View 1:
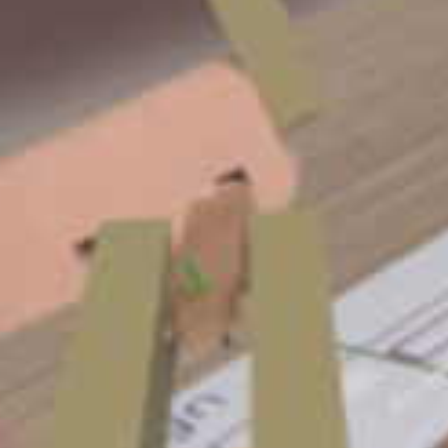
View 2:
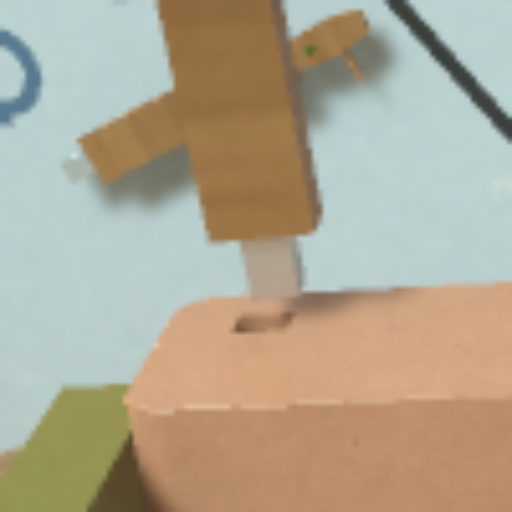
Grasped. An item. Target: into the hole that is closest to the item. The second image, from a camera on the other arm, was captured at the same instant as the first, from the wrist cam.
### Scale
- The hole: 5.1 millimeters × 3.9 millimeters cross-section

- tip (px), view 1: [225, 196]
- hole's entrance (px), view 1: [233, 183]
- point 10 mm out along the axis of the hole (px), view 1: [230, 200]
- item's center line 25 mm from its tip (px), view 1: [219, 235]
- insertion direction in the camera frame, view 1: [0.08, -0.25, 0.97]
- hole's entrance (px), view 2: [263, 322]
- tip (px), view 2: [279, 291]
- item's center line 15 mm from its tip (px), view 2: [247, 135]
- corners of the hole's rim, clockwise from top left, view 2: [240, 315], [294, 312], [287, 330], [231, 333]
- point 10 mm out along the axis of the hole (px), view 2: [248, 219]
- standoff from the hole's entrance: 2.7 mm
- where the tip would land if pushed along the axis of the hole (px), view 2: [283, 318]
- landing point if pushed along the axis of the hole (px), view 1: [226, 191]
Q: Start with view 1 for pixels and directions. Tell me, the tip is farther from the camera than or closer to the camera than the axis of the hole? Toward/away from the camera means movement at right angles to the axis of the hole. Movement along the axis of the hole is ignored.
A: farther
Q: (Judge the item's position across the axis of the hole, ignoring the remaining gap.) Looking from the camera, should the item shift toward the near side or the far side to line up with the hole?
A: Near side
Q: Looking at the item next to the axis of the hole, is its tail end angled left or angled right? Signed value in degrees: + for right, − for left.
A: 1
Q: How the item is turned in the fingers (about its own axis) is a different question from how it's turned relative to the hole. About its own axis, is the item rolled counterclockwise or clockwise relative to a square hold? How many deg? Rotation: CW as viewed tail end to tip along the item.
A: Hard to tell from this view: probably between 5° counterclockwise and 35° counterclockwise. I'd look again from closer, or from another side.
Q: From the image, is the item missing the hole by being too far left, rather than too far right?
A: Yes
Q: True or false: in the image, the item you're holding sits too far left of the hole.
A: True
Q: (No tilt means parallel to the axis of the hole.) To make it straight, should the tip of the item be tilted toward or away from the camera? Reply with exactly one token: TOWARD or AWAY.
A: TOWARD
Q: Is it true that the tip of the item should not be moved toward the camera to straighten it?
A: No
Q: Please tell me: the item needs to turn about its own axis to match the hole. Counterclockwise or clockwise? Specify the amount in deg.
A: Can't tell exactly from this view: probably between 17° clockwise and 14° counterclockwise. I'd look again from closer, or from another side.
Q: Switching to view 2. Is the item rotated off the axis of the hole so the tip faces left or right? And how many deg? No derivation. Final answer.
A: 3° right
